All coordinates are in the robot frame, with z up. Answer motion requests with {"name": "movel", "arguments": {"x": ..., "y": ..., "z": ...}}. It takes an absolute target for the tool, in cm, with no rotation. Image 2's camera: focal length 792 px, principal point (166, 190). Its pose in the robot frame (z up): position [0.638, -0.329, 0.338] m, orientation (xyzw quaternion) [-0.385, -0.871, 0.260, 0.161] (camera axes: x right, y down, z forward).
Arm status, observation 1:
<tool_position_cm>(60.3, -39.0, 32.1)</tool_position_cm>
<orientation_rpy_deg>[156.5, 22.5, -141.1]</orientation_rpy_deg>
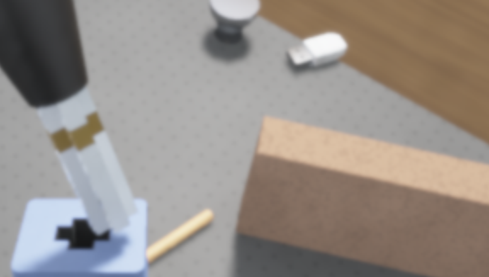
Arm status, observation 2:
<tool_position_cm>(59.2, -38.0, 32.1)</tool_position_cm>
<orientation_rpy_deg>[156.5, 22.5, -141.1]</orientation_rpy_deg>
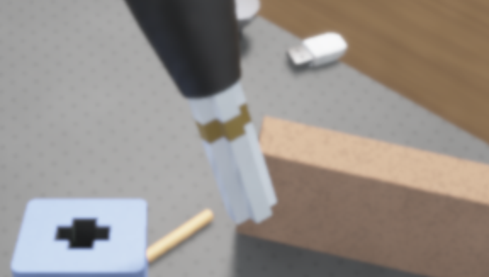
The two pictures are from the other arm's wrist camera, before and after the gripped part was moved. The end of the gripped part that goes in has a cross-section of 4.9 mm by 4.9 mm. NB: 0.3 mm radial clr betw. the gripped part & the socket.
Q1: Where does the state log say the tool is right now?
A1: (59.2, -38.0, 32.1)
